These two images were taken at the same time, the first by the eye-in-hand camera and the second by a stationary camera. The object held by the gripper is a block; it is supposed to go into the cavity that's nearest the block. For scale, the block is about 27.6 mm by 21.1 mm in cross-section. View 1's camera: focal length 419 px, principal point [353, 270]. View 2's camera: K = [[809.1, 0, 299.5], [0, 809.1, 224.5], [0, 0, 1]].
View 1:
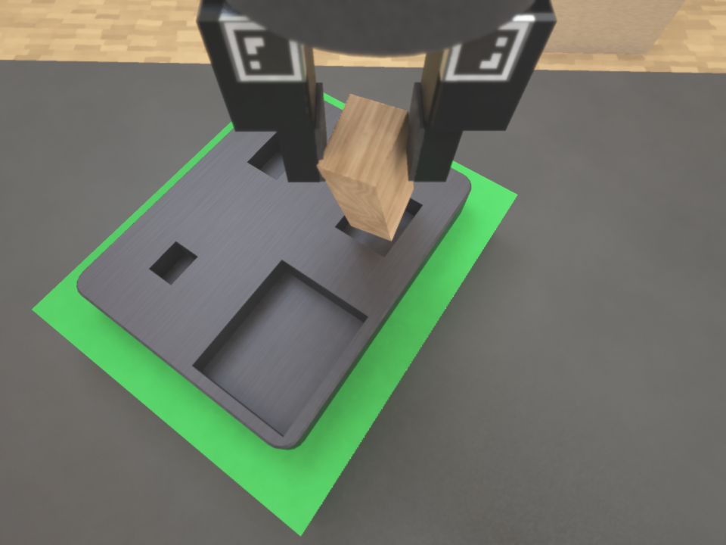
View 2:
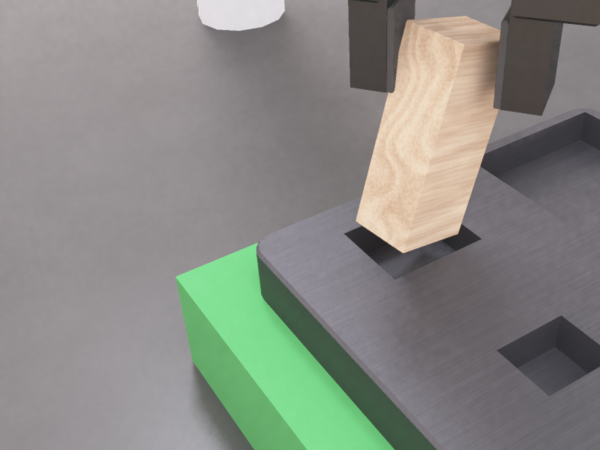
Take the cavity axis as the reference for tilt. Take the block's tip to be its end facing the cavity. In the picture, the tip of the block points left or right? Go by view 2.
left
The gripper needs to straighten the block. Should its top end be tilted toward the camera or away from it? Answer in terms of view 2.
toward
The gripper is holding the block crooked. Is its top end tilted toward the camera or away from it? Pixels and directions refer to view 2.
away
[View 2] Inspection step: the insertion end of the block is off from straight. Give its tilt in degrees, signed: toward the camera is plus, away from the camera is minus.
9°
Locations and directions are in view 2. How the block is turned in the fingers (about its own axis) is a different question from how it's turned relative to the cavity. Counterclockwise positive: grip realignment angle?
+24°
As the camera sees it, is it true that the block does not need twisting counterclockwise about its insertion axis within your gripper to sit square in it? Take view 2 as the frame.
No
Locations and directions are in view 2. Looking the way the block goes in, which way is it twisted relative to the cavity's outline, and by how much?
Counterclockwise, 10°
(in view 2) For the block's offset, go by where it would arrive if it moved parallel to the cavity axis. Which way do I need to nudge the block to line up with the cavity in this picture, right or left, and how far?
Right, 1.7 mm
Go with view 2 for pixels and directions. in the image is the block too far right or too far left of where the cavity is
too far left
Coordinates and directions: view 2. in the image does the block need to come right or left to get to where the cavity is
right
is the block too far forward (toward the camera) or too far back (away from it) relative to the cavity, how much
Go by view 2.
too far forward, 1.4 mm
